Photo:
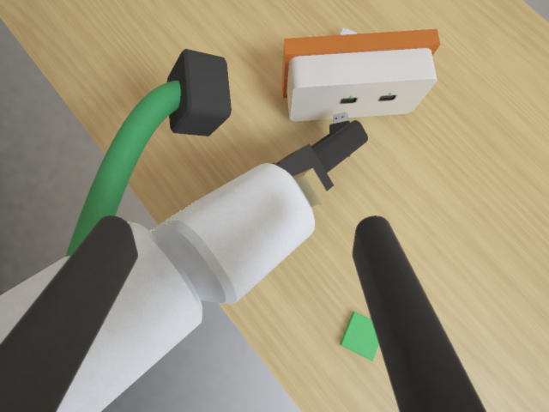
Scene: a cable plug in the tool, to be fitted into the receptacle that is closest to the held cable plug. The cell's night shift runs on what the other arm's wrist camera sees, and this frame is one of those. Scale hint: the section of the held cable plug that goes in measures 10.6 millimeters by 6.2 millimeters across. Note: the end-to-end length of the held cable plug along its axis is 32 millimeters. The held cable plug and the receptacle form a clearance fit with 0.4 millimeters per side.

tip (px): (340, 114)
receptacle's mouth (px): (348, 100)
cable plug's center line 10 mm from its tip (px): (340, 127)
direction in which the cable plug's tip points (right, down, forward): [0.00, -0.98, 0.21]
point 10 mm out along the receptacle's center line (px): (350, 113)
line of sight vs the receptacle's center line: 62°

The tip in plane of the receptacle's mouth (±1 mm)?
no
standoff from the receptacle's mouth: 9.3 mm
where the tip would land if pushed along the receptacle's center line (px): (338, 103)

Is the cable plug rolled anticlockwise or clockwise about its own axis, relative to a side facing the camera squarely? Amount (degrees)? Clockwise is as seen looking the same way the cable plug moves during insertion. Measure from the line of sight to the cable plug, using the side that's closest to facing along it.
Can't tell exactly from this view: somewhere between 12° anticlockwise and 44° anticlockwise. I'd look again from closer, or from another side.

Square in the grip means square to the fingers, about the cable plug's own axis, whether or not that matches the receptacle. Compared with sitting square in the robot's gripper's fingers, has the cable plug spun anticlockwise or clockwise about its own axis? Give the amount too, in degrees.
Can't tell exactly from this view: somewhere between 36° clockwise and 4° clockwise. A closer look or another angle would help.

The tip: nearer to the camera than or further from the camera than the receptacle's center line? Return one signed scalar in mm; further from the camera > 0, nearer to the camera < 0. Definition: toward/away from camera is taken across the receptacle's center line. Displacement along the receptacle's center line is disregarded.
1.3

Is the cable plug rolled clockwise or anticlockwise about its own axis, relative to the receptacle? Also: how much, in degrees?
Can't tell exactly from this view: probably between 14° anticlockwise and 46° anticlockwise. I'd look again from closer, or from another side.
